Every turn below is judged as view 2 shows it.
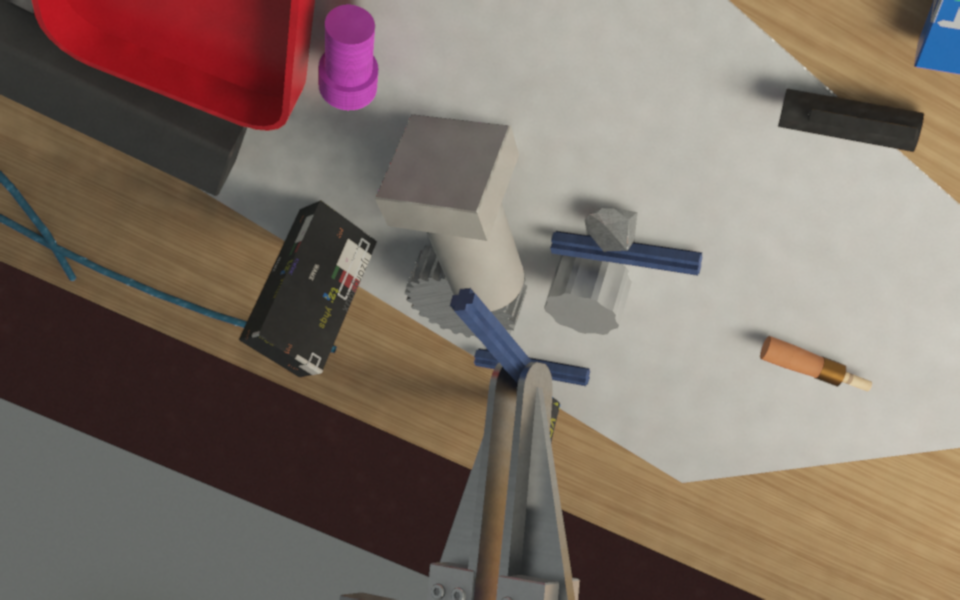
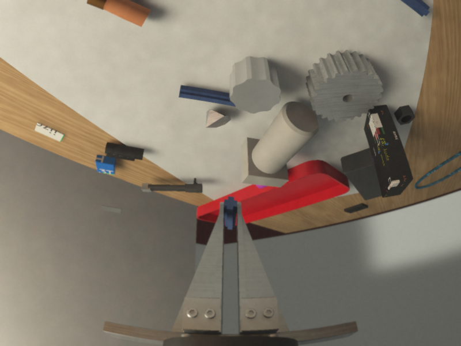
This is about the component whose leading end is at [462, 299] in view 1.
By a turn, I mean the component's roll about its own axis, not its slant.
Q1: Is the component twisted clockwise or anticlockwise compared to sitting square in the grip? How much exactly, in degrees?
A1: clockwise, 6.4°
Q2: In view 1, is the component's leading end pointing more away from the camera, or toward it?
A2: toward
